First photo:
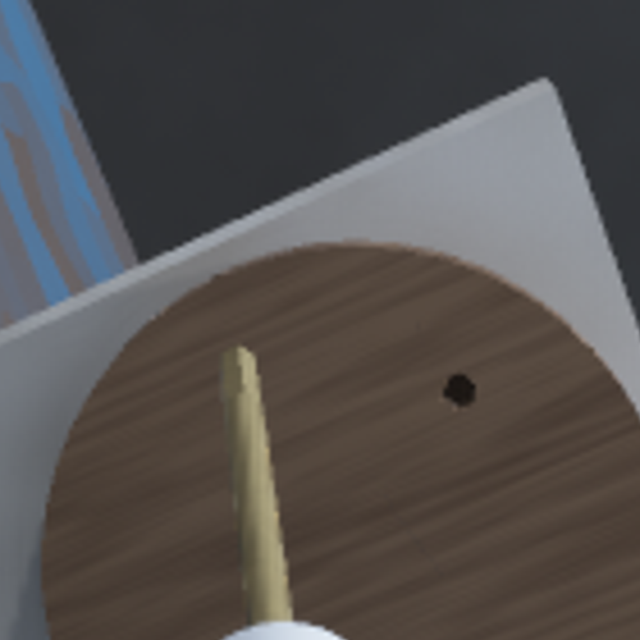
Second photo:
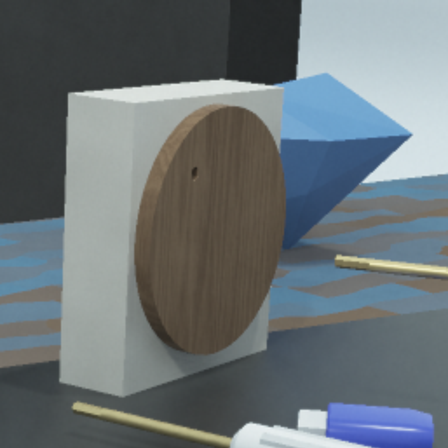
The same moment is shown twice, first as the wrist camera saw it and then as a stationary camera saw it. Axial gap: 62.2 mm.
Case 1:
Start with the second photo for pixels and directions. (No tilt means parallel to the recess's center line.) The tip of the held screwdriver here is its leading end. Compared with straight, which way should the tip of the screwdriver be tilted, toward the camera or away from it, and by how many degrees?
Away from the camera, 17°
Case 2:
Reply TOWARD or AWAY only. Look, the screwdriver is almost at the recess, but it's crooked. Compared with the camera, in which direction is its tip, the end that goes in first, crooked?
TOWARD
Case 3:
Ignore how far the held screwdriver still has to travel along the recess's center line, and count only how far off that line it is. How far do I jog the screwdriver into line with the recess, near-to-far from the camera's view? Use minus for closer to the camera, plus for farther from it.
+16.8 mm
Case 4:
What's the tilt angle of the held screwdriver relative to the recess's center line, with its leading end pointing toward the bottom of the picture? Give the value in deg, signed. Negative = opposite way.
4
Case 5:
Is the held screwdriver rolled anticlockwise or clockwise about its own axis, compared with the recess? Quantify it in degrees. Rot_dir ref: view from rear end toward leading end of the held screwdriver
Unclear from this view: probably between 5° clockwise and 31° anticlockwise. I'd look again from closer, or from another side.
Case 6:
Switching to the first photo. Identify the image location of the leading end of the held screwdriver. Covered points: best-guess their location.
[236, 362]
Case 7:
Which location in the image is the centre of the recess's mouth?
[459, 391]
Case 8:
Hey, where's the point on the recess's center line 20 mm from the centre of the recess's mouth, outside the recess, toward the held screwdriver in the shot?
[461, 423]
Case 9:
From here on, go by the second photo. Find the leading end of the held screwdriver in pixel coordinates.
[335, 261]
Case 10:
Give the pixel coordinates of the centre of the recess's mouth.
[195, 173]
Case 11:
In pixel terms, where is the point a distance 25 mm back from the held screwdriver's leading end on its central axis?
[422, 270]
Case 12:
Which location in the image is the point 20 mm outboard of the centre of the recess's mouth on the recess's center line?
[250, 182]
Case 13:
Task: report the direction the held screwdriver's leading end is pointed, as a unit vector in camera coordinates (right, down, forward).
[-0.97, -0.13, 0.22]
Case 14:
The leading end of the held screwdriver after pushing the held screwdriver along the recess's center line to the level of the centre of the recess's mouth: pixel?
[155, 228]
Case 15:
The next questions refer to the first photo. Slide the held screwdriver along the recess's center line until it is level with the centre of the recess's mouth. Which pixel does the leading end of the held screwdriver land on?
[276, 275]
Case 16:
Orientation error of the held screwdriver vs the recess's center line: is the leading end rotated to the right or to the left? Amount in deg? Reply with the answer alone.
Left, 7°
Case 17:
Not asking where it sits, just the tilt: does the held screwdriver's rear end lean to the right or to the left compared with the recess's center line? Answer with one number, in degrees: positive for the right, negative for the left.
7
